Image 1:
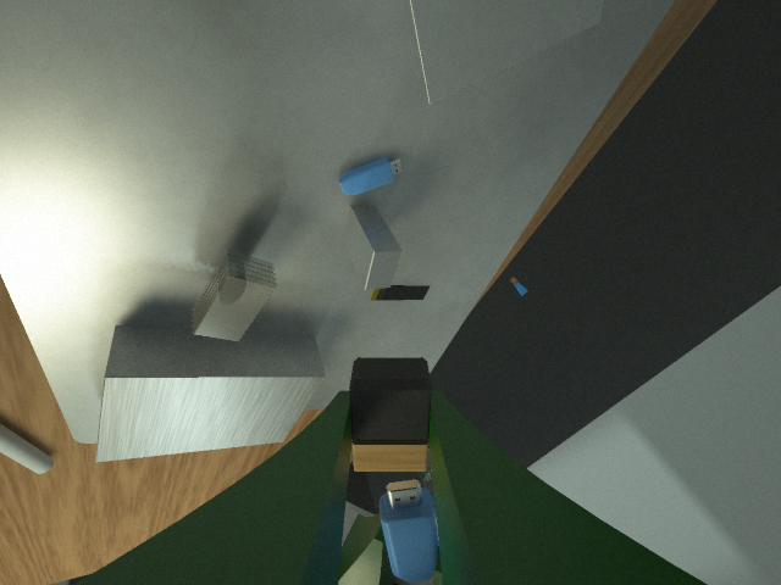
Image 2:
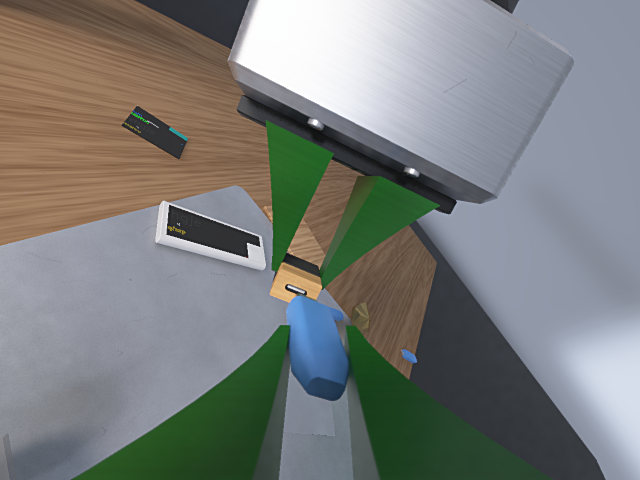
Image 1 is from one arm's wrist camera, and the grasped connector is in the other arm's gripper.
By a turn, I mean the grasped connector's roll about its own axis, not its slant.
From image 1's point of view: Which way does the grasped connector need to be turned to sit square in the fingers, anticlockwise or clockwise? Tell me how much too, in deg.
clockwise, 27°

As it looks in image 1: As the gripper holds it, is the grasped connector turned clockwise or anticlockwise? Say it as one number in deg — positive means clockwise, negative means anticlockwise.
-27

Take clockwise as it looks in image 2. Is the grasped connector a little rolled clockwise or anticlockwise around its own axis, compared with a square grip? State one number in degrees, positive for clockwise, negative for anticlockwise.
27

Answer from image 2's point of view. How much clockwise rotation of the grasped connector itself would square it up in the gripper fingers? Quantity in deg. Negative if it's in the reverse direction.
-27
